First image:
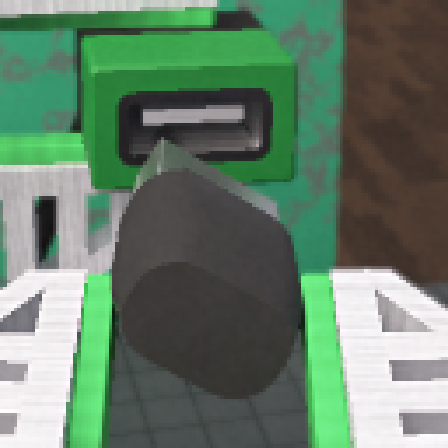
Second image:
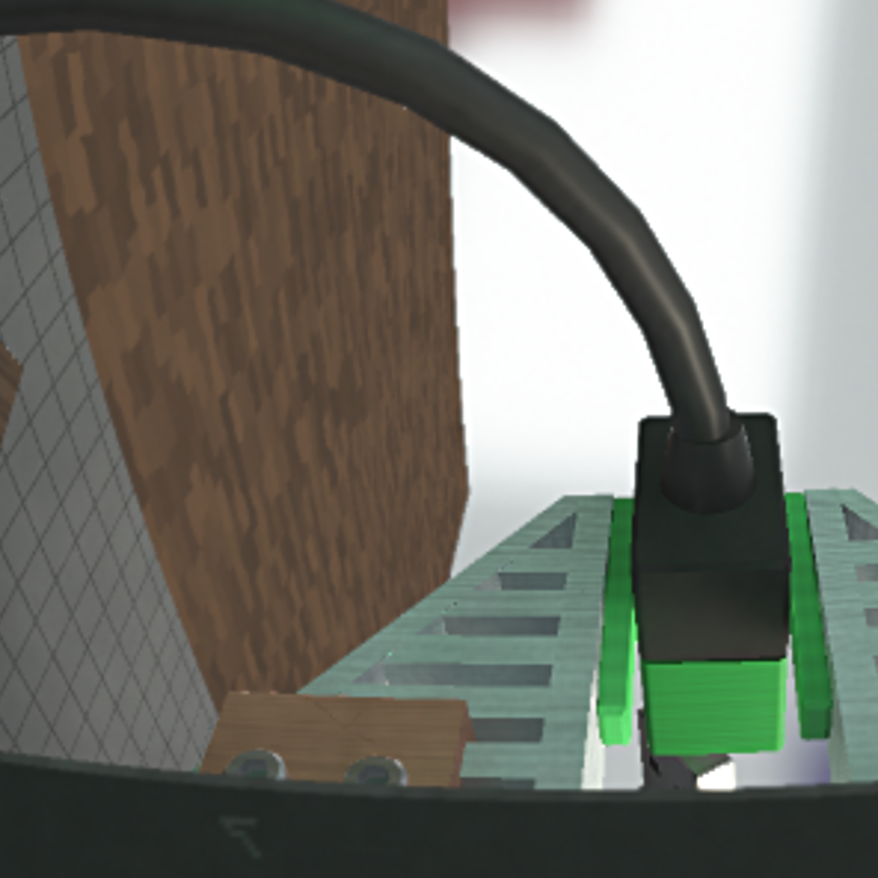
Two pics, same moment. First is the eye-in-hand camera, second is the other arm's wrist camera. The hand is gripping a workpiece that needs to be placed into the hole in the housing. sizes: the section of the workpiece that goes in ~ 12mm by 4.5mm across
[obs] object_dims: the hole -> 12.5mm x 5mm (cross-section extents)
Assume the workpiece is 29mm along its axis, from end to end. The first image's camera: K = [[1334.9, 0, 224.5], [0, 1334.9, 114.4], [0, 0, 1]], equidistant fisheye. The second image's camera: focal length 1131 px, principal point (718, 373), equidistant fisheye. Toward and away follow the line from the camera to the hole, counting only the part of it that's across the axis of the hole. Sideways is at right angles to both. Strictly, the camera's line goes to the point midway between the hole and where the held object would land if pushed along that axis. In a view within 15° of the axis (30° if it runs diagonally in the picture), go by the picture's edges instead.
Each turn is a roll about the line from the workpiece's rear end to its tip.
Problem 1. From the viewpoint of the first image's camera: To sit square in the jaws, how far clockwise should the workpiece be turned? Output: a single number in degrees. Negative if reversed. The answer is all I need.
-31

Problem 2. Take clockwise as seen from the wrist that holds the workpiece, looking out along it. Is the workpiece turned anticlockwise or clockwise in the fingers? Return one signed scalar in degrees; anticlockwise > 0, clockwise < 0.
-31

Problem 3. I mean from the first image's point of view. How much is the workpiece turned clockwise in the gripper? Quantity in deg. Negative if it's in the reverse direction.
31

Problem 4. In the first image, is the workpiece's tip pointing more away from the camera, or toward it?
Away
